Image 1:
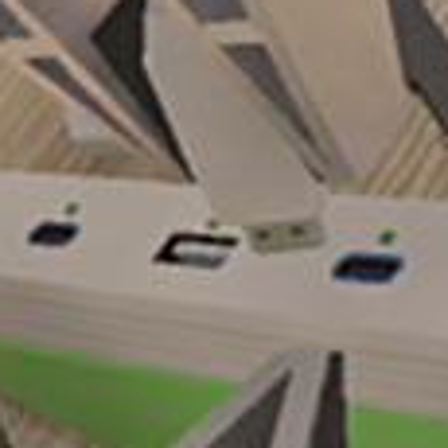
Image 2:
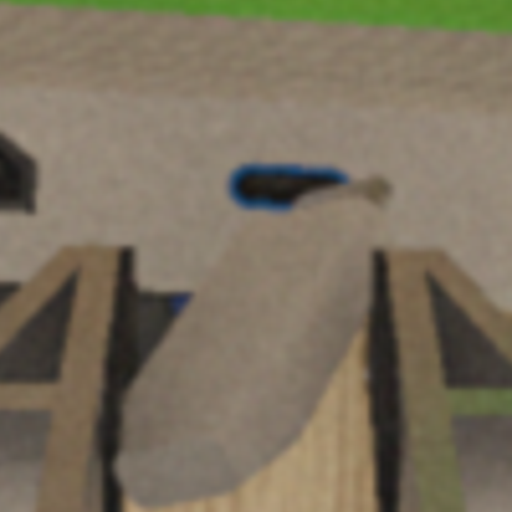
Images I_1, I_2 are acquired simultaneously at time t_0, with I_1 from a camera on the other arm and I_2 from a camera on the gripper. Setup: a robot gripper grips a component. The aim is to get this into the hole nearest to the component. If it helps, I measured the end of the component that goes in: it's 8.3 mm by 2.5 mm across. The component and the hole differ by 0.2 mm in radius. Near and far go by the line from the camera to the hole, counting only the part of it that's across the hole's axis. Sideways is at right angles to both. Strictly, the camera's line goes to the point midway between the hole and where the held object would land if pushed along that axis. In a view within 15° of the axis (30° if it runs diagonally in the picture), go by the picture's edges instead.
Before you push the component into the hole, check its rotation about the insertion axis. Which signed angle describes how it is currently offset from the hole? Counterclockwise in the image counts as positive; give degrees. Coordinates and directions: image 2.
+29°

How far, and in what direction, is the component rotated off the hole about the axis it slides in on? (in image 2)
29 degrees counterclockwise

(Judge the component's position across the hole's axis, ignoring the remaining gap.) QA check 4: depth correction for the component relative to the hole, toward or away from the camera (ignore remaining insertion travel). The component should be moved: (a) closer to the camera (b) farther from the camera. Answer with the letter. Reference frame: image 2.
b

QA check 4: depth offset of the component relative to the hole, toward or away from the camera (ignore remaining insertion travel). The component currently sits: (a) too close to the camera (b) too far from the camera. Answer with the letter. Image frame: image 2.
a

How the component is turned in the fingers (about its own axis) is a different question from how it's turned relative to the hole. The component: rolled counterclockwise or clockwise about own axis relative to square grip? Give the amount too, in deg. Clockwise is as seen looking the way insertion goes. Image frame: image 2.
26 deg counterclockwise

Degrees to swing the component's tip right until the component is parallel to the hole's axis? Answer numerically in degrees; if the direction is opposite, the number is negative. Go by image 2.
-19

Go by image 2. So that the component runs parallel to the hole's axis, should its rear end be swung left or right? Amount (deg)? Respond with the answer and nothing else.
19 deg right

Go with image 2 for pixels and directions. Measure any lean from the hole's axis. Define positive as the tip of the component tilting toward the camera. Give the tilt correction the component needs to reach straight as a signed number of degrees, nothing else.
2

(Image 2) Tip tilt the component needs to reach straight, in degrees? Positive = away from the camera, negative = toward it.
-2°
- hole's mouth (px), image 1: [367, 268]
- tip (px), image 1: [289, 243]
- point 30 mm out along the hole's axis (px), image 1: [219, 60]
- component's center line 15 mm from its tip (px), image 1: [250, 148]
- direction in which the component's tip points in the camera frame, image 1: [0.18, 0.71, 0.69]
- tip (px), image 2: [345, 198]
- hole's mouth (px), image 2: [290, 188]
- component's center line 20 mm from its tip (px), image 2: [259, 337]
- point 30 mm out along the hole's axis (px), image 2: [295, 419]
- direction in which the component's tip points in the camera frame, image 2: [0.33, -0.34, 0.88]
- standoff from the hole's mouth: 7.3 mm
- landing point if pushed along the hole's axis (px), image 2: [342, 151]
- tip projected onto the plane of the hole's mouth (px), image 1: [324, 290]

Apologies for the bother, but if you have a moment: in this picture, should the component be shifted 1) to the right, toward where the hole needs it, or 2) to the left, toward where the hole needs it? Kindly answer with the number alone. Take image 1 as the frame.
1

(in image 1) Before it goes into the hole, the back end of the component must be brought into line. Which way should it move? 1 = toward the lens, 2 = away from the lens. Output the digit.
2
